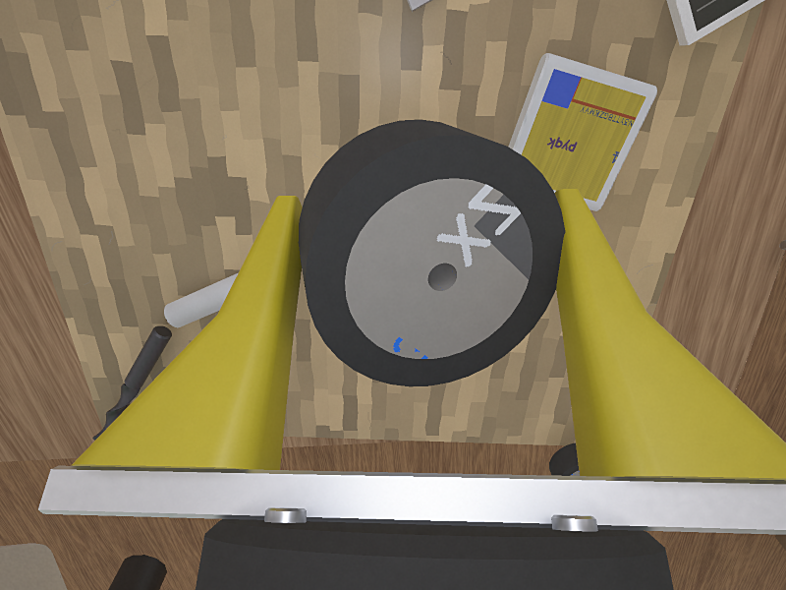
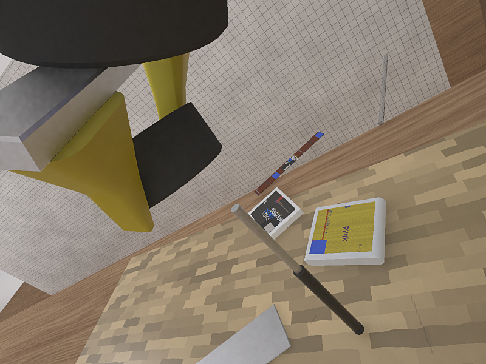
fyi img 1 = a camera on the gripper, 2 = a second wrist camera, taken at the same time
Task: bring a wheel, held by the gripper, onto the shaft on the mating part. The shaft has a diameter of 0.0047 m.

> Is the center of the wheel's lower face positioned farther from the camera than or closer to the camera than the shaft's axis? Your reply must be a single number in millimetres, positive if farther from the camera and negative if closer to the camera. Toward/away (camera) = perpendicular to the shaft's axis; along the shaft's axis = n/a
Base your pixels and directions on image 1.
-4.3

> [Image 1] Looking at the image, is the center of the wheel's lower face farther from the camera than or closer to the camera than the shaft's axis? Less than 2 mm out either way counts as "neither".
closer

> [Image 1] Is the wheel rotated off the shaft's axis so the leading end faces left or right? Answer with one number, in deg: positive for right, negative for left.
-13.4

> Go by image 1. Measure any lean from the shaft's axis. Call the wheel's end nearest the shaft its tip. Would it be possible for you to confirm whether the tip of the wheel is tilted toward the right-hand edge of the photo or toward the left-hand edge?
It is tilted toward the left-hand edge.
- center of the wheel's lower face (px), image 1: [409, 235]
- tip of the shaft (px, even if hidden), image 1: [447, 200]
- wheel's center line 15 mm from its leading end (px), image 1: [433, 265]
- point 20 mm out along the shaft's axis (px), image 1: [457, 225]
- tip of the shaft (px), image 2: [235, 207]
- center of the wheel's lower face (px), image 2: [176, 180]
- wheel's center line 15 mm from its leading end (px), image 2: [150, 147]
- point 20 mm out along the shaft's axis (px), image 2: [205, 179]
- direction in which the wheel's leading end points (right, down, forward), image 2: [0.56, 0.79, 0.27]
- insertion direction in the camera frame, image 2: [0.61, 0.65, 0.46]
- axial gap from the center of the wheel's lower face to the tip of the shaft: 31.3 mm
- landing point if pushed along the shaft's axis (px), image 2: [228, 227]
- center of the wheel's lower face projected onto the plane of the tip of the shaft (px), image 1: [406, 194]
